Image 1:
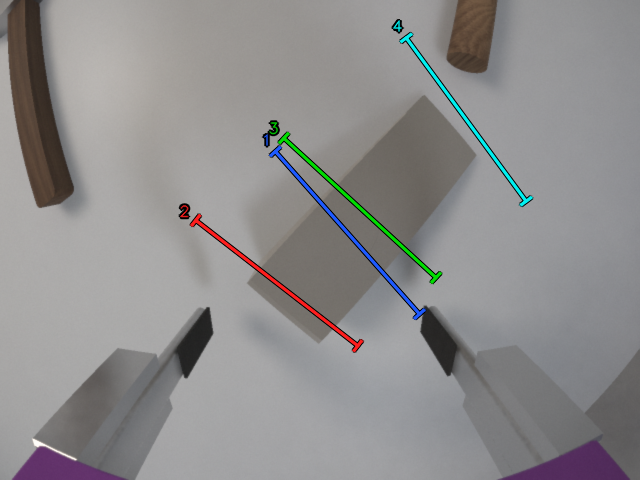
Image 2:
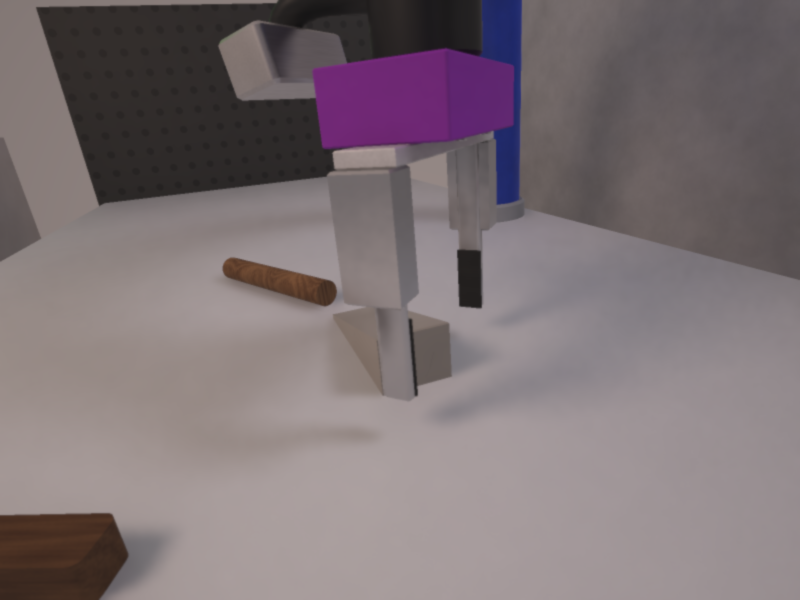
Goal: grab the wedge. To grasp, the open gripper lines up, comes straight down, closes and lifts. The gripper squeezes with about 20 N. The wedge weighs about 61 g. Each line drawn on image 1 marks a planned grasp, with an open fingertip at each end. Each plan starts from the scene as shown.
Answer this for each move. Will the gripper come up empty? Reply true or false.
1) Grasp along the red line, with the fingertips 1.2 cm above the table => false
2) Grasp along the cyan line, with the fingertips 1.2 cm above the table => true
